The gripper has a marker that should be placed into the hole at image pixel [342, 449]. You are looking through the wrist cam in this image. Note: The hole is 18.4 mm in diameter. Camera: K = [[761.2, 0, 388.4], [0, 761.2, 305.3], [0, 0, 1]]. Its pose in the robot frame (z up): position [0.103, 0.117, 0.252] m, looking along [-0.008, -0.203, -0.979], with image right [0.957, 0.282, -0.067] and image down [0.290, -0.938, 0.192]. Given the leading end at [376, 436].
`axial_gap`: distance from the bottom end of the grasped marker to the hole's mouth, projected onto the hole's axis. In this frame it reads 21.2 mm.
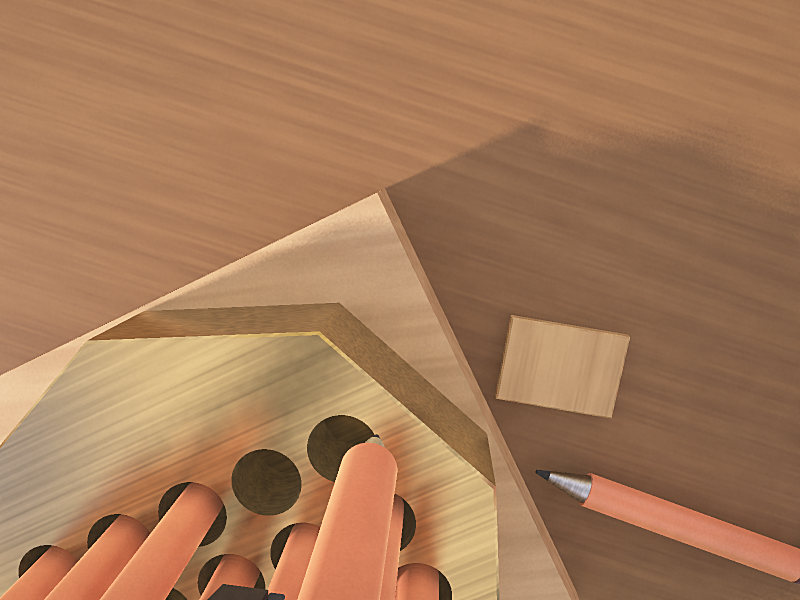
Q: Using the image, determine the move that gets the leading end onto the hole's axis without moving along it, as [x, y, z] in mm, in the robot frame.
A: [-6.7, -14.2, 0.0]
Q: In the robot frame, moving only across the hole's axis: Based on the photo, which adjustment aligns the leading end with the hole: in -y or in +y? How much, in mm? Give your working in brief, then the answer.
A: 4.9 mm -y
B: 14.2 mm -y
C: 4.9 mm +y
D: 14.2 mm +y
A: Move right ≈ -6.9 mm, along [1.00, 0.01, 0.00]
Move away from the camera ≈ 14.1 mm, along [0.01, -1.00, 0.00]
y: -6.9 × 0.01 + 14.1 × -1.0 = -14.2 mm
Answer: B
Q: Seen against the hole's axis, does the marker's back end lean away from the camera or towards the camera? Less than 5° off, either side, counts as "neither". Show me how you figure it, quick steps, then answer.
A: If it were straight, the marker would be seen about 21° from end-on
It's seen about 22° from end-on
Its back end leans 22 - 21 = 1° away from the camera, so its leading end points towards the camera
Answer: neither
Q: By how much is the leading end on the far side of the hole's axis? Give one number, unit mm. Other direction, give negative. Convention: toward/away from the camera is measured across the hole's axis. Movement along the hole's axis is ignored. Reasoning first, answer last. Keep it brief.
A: Leading end at [376, 436], hole at [342, 449]
Gap along the axis ≈ 21.2 mm
Pushed straight in, it lands at [383, 406]
Its miss has a component of 52.8 px towards the camera
Scale that way ≈ 3.74 px/mm
Offset = 52.8 / 3.74 = 14.1 mm
Answer: -14.1
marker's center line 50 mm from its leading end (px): [350, 551]
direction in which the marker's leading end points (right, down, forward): [0.07, -0.20, 0.98]
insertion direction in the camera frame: [0.07, -0.19, 0.98]
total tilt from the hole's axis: 0°
